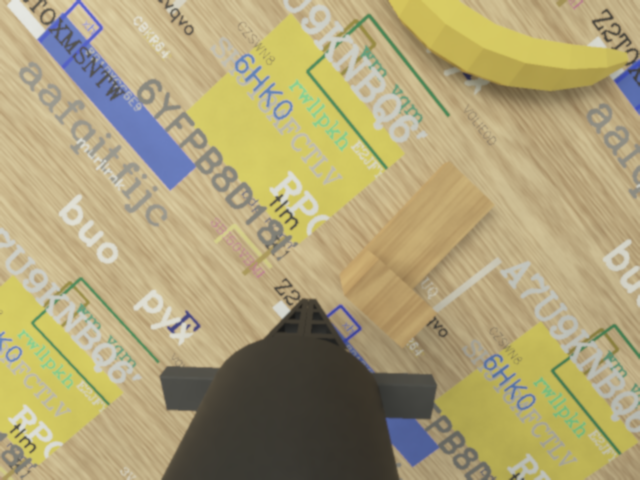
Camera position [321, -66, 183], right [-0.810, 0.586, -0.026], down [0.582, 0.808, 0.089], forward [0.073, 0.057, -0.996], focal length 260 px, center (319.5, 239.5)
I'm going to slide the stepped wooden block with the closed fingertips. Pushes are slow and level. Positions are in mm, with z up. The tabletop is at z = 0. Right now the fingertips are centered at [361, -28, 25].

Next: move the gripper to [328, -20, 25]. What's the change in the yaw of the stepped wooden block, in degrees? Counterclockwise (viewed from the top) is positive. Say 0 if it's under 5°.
0

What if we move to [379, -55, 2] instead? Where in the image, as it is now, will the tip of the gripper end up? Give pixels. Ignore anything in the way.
[268, 277]
